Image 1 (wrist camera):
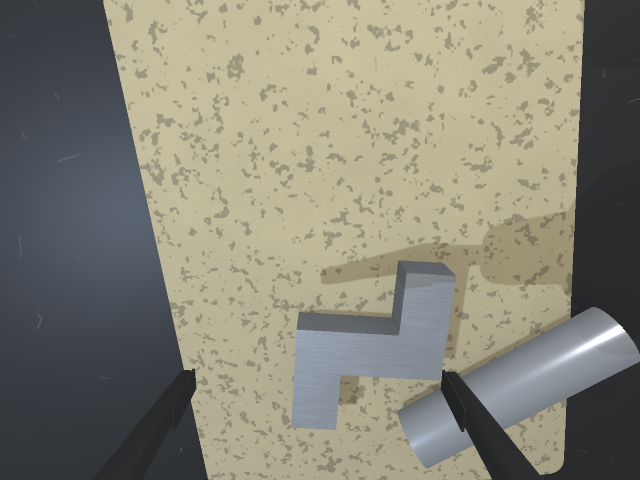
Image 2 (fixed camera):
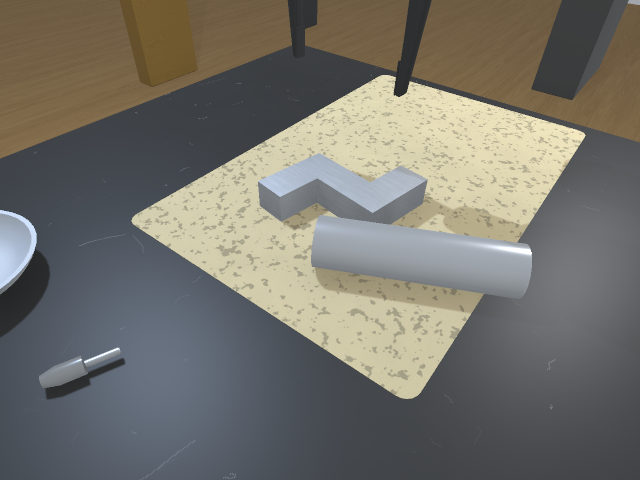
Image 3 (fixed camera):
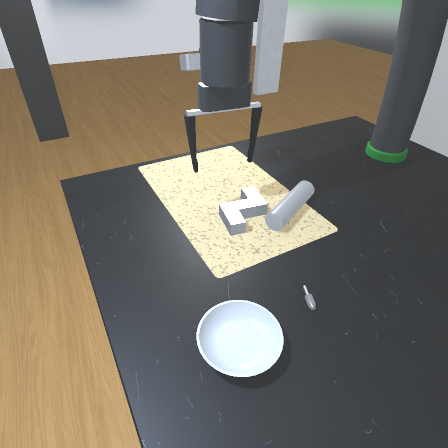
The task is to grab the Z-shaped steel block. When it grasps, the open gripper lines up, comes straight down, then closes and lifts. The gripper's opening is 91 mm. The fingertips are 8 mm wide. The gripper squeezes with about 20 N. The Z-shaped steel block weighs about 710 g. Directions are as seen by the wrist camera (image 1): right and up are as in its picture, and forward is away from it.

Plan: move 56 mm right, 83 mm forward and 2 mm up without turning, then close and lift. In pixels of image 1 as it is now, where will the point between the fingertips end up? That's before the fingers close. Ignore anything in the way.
(415, 325)

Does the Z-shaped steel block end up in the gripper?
No.
